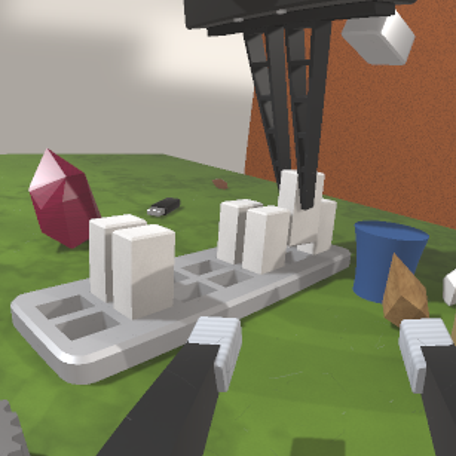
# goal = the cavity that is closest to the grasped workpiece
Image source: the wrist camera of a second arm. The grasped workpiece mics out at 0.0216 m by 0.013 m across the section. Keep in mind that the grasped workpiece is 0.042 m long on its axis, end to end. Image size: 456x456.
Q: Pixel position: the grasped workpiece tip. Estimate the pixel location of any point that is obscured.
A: (295, 241)
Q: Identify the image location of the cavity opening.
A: (290, 257)
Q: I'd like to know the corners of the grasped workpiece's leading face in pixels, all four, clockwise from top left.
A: (276, 241), (301, 237), (313, 242), (289, 246)
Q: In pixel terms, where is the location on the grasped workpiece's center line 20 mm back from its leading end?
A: (299, 208)
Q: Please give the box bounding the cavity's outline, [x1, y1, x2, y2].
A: [271, 251, 310, 264]
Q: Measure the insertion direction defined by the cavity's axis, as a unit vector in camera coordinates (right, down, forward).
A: [-0.13, 0.97, 0.19]
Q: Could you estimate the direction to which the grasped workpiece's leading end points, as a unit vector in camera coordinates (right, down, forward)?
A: [-0.12, 0.97, 0.19]
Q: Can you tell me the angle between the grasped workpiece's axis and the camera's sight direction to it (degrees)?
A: 74°
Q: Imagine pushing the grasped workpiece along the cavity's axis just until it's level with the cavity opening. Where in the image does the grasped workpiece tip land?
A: (293, 260)
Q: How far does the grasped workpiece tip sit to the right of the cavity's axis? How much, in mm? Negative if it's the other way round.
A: 1.7
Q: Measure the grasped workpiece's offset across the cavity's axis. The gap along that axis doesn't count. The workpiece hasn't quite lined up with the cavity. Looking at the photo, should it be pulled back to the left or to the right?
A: It should be pulled back to the left.
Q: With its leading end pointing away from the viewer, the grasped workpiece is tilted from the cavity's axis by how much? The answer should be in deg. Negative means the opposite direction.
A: 0
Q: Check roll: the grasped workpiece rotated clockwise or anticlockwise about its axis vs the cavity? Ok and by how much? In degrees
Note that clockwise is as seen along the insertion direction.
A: Clockwise, 13°
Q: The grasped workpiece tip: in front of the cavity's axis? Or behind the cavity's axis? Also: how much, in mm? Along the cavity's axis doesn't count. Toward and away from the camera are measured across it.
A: Hard to tell from this view: somewhere between 14.0 mm in front and 2.0 mm in front. A closer look or another angle would help.
